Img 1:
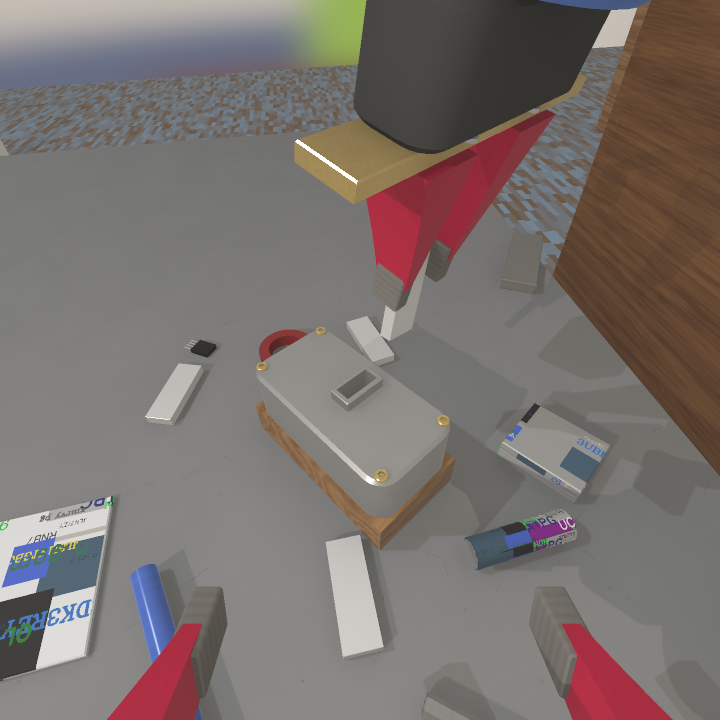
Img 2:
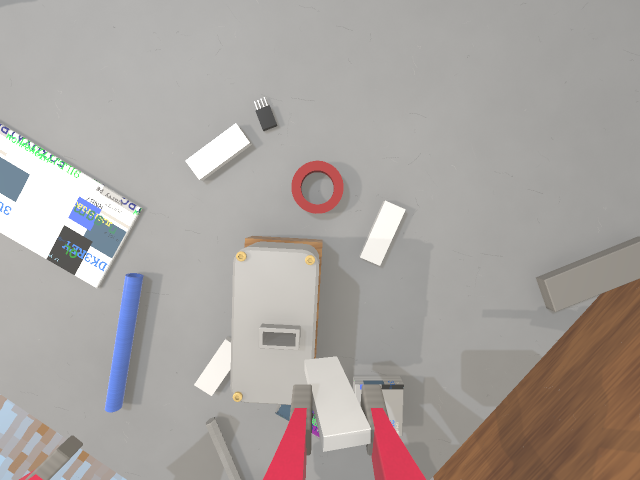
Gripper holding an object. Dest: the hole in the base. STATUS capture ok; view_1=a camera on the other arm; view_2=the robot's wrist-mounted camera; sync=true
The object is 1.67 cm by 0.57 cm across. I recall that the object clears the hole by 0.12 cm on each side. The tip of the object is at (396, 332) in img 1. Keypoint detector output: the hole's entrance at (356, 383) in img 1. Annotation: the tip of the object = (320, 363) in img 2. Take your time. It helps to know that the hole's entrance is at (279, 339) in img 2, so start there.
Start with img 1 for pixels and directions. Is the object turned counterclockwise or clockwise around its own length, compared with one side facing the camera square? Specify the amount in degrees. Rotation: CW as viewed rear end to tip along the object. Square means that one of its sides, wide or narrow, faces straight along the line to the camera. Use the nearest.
33° clockwise
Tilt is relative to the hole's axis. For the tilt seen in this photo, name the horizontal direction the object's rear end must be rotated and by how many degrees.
Left, 8°
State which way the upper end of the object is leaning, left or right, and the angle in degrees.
Right, 8 degrees
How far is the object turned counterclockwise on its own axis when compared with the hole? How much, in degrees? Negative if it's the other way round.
3
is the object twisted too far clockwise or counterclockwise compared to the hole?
counterclockwise
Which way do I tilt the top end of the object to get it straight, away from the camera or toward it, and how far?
Toward the camera, 8 degrees
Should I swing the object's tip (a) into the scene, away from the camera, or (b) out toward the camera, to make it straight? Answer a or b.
a
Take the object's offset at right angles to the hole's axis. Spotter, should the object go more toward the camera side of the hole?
Yes
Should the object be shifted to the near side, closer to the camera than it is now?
Yes
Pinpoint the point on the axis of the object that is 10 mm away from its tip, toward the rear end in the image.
(400, 314)
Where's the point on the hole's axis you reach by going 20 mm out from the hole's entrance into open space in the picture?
(355, 353)
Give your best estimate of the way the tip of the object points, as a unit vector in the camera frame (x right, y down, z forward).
[-0.11, 0.79, 0.61]
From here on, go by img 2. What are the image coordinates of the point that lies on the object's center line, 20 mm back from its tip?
(329, 389)
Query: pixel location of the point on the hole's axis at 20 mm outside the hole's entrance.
(273, 357)
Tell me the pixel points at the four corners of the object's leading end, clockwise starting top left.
(304, 359), (336, 356), (336, 366), (304, 370)
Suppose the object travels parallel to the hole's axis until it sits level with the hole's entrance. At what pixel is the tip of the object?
(320, 344)
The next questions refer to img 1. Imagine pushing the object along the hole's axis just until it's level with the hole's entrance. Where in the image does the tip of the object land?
(394, 360)
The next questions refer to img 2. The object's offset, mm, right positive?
24 mm
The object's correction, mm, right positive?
-24 mm
